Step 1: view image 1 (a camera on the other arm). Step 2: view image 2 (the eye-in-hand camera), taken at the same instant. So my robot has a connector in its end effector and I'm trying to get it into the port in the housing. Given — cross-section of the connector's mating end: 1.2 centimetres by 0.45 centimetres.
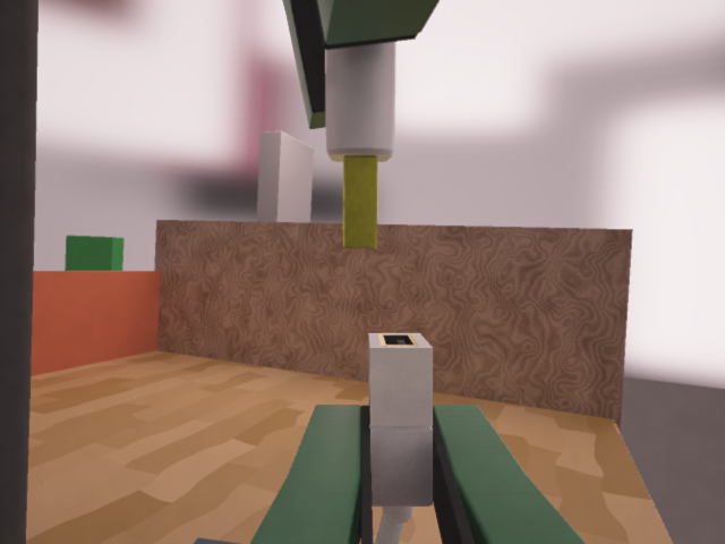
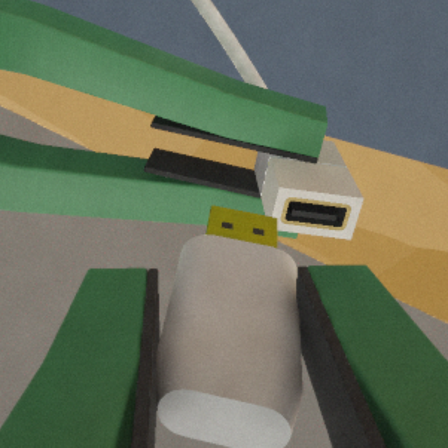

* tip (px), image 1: [359, 243]
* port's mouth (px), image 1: [397, 339]
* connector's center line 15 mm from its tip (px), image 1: [359, 136]
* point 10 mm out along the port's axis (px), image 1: [397, 285]
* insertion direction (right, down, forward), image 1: [0.00, 1.00, 0.01]
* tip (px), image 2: [242, 221]
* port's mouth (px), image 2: [315, 214]
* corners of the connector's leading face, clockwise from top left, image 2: [211, 204], [278, 217], [273, 238], [207, 225]
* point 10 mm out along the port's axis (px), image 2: [326, 242]
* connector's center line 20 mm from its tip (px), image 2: [235, 295]
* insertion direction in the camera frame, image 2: [0.00, -0.38, 0.93]
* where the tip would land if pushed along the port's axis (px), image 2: [233, 174]
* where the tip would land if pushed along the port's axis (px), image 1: [359, 359]
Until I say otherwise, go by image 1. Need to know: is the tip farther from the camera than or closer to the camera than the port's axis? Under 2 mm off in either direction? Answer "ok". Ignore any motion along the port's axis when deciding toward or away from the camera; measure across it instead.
closer
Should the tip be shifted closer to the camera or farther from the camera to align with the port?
farther
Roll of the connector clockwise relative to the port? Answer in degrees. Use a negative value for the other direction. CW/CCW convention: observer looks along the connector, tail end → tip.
-1
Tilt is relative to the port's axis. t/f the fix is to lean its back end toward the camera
false
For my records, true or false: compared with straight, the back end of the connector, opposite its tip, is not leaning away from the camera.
True
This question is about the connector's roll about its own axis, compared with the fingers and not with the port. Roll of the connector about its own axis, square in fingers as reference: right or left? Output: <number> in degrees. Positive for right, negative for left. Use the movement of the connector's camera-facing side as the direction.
-8
